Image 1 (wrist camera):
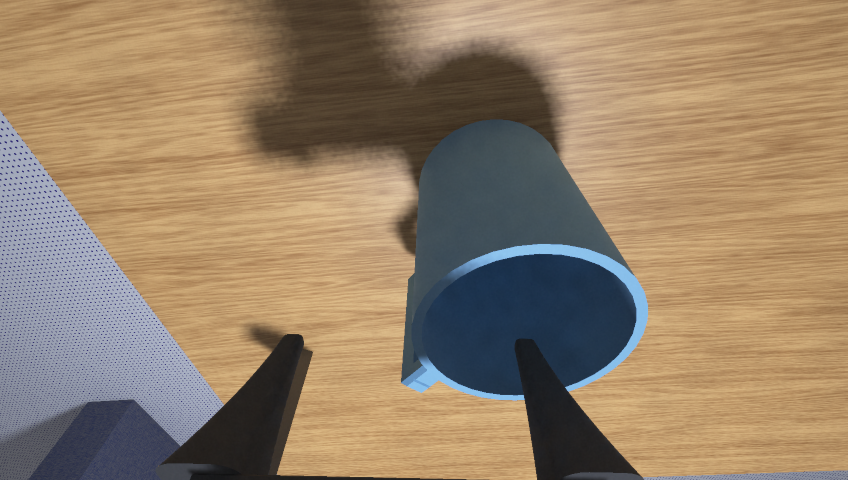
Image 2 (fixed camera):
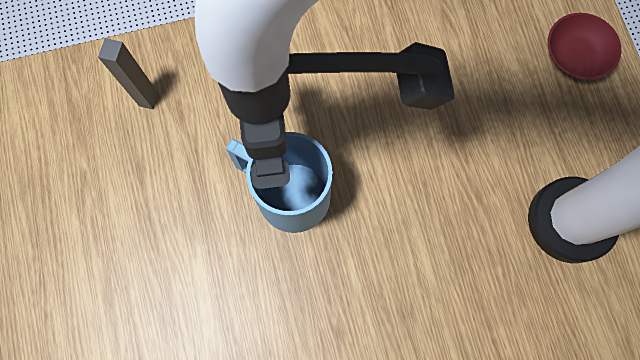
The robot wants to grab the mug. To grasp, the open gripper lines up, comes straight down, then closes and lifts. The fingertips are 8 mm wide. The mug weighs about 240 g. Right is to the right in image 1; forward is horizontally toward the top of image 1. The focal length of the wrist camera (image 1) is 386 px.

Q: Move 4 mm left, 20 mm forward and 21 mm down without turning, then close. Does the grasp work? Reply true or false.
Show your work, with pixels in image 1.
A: Open fingertips: (297, 264) and (502, 268)
Their height above the table: 74 mm
Way in: clear.
The fingers overlap it by 29 mm from their tips.
Width at the pads: 6 mm
Once gripped, the pads press on it about 5° from head-on.
Weight: about 240 g
Center of mass: (491, 244), 35 mm horizontally from the middle of where it's gripped
The pads can hold that.
Answer: true

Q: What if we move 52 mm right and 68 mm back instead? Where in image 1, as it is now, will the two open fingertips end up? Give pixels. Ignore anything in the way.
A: (437, 433) and (604, 436)

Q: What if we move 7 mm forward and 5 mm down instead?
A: (304, 316) and (514, 320)

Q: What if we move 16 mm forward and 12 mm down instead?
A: (303, 285) and (515, 289)

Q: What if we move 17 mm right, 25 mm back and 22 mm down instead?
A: (362, 337) and (535, 340)
